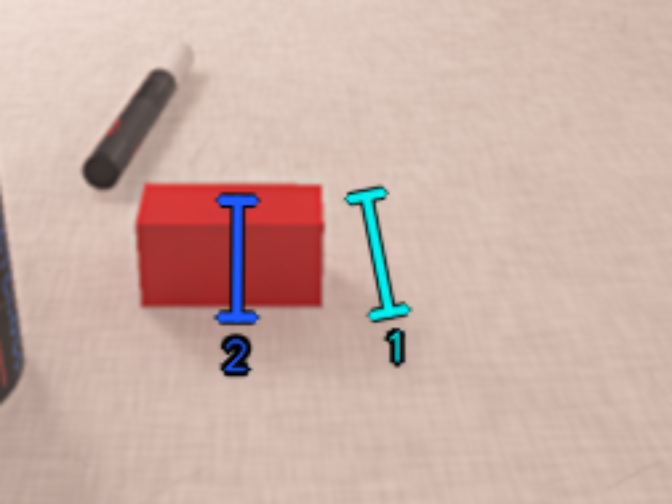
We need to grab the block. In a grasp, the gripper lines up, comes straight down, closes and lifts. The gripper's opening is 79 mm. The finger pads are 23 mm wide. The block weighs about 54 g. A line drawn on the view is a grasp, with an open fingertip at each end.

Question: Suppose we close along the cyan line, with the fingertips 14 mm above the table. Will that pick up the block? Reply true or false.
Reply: false
